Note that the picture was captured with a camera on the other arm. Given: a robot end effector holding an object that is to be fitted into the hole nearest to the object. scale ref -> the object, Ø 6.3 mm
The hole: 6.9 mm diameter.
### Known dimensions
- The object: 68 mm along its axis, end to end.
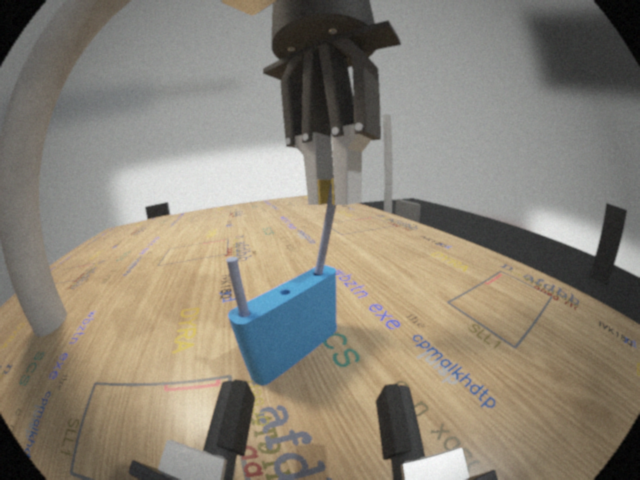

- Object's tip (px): (318, 272)
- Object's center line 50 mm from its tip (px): (331, 208)
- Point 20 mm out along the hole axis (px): (316, 249)
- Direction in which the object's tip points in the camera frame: [-0.17, 0.90, 0.39]
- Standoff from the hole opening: 1.7 mm
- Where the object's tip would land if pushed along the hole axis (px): (318, 274)
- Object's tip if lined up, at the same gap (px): (317, 271)
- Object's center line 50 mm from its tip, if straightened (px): (315, 206)

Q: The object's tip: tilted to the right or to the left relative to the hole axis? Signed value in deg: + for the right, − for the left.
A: -11.9

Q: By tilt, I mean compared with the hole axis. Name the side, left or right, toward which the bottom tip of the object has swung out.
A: left

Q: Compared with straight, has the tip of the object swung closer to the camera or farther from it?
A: farther

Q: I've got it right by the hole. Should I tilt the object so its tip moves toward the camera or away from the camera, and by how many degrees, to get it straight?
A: Tip toward the camera, 4.5°
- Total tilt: 12.8 degrees
